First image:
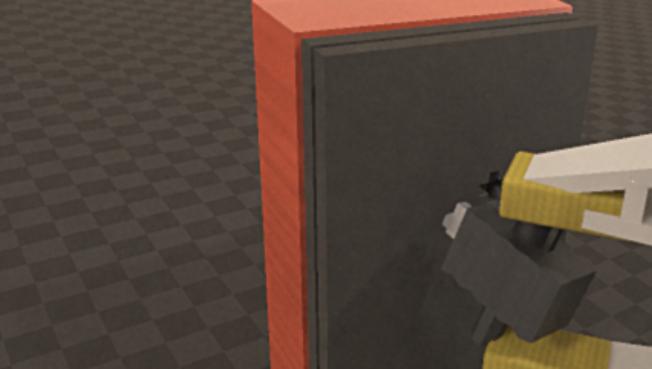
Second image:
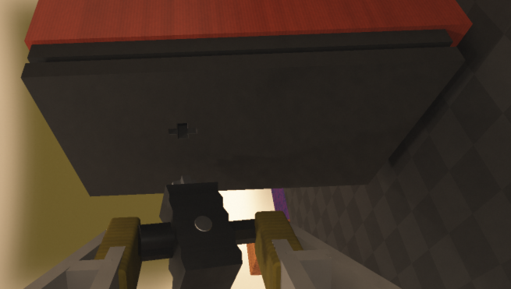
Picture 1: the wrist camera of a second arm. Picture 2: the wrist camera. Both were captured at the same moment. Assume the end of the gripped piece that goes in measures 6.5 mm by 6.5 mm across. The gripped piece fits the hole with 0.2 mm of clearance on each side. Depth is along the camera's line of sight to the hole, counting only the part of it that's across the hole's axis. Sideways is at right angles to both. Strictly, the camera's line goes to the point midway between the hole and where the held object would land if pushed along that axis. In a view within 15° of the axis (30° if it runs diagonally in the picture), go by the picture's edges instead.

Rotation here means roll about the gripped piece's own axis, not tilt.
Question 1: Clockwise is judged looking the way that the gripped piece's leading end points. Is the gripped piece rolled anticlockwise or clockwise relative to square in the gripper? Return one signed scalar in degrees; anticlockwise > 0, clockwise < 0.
-12
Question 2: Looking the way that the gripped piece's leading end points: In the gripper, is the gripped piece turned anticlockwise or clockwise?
Clockwise
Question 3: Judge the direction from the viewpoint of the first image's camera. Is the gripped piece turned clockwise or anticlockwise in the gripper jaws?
Clockwise
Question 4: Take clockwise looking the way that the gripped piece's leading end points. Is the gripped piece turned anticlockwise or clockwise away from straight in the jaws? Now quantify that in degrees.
Clockwise, 12°
